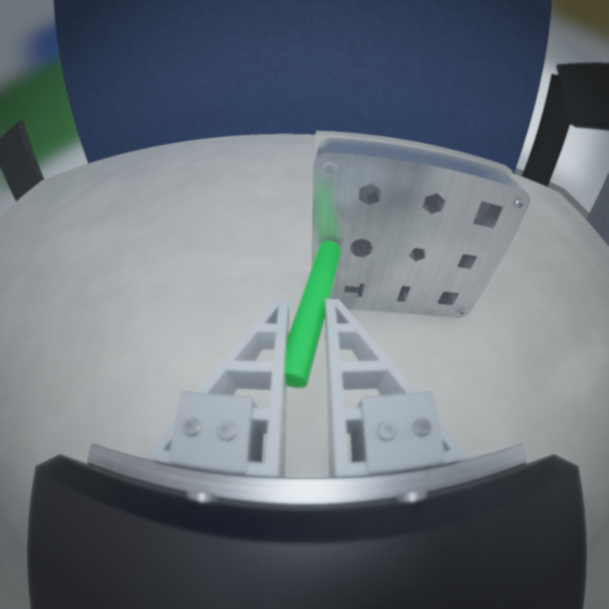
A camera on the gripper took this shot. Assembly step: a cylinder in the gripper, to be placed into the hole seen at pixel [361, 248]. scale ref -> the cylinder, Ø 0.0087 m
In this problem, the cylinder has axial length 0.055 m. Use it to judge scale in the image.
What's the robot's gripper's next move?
Swing the cylinder's rear end 7.4° right, pivoting on its tip. Shift the cylinder 12.2 mm right. Then push it straight in.

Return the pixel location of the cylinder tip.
(329, 250)

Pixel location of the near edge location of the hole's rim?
(361, 239)

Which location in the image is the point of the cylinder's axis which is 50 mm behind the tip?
(295, 364)

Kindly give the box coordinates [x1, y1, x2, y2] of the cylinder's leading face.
[318, 240, 340, 258]

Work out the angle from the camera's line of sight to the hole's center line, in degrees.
37.6°

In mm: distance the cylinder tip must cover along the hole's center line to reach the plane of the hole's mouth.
1.4 mm

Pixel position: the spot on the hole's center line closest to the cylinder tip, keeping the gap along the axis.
(361, 250)

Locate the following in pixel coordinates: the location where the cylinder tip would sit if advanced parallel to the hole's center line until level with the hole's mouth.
(329, 247)

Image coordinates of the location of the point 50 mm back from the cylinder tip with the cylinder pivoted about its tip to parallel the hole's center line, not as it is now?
(320, 369)

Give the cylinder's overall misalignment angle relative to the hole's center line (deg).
7.5°
